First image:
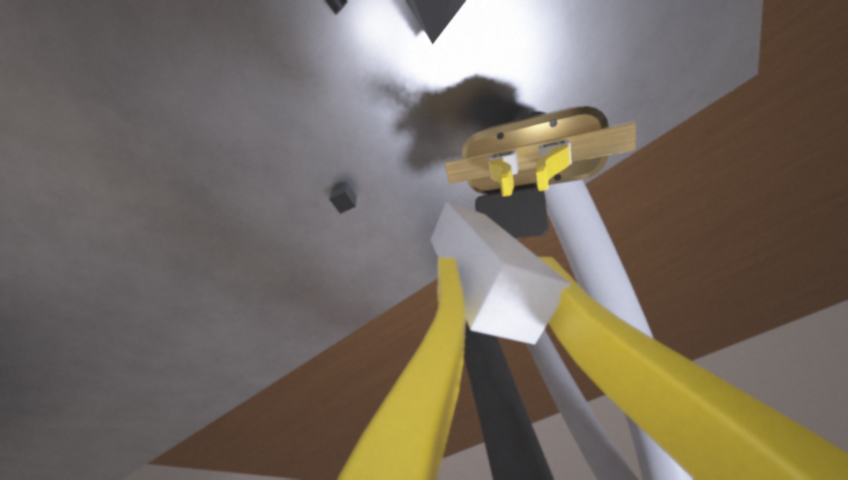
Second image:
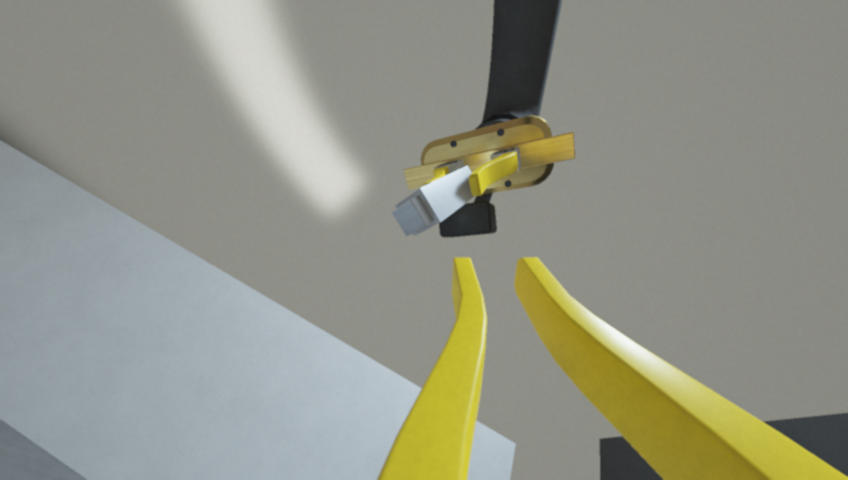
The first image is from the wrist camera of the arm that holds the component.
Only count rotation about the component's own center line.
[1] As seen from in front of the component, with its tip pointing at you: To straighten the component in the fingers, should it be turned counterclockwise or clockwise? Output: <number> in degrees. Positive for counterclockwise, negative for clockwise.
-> -21

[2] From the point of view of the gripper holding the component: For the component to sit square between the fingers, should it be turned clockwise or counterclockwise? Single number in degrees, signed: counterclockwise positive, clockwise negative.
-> 21
